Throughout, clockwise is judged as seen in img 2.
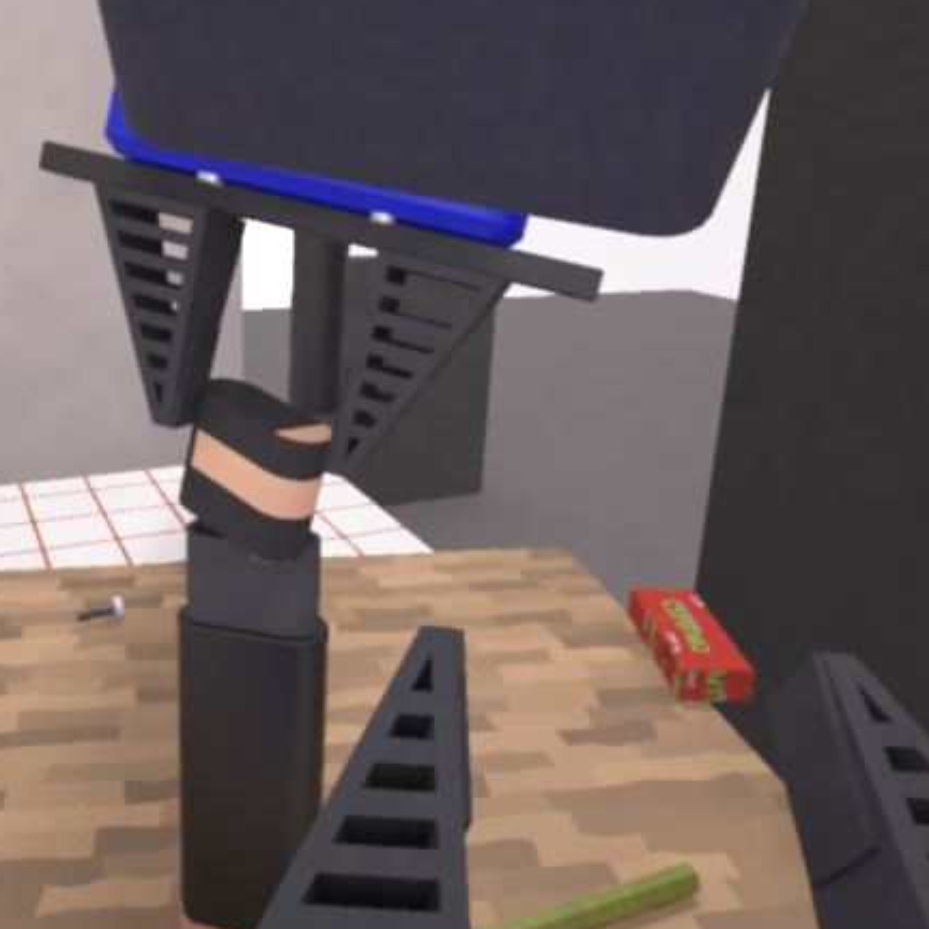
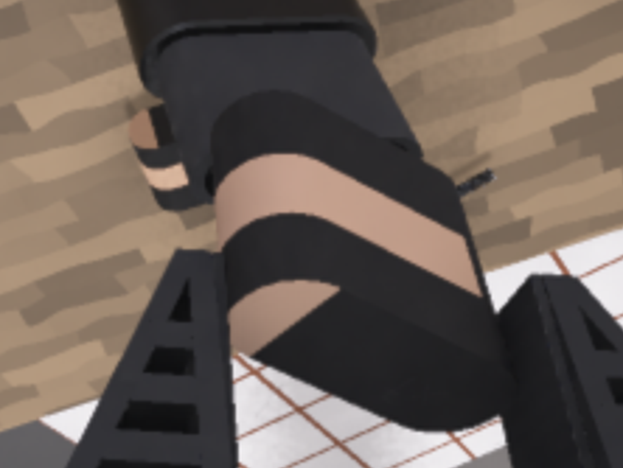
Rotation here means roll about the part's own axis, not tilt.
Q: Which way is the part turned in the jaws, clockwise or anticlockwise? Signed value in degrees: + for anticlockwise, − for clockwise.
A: -28
